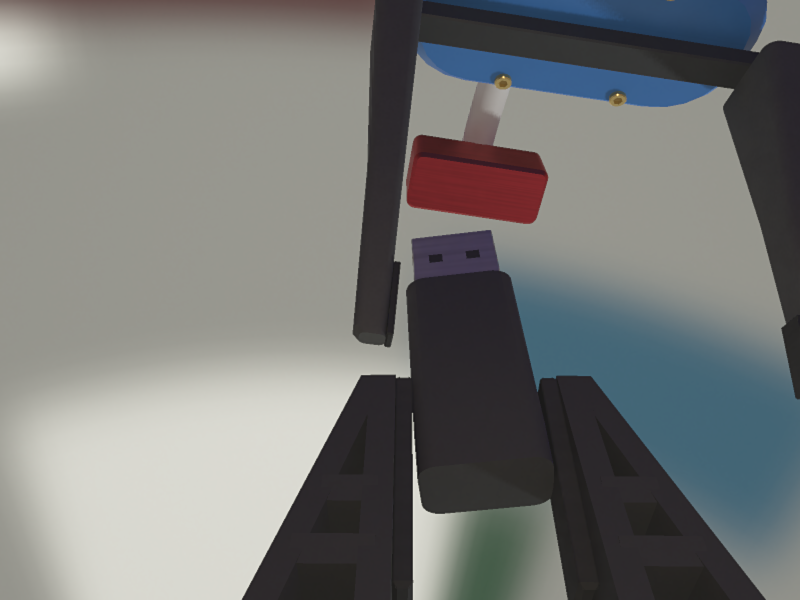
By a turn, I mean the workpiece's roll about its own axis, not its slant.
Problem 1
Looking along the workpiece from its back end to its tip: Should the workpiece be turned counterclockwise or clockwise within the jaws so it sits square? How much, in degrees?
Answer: 7° clockwise
